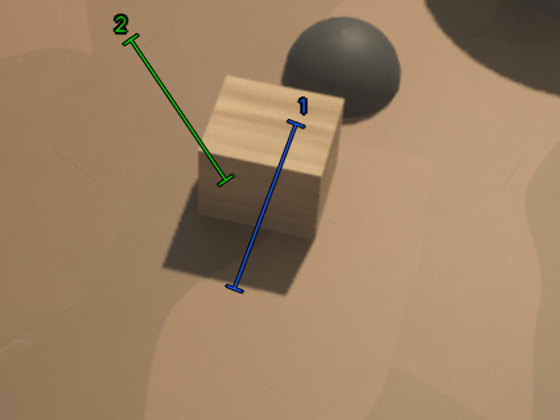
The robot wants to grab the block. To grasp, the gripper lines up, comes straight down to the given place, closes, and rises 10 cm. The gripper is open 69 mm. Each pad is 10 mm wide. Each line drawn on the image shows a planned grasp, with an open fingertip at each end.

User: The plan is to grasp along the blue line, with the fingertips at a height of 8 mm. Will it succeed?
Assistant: Yes.
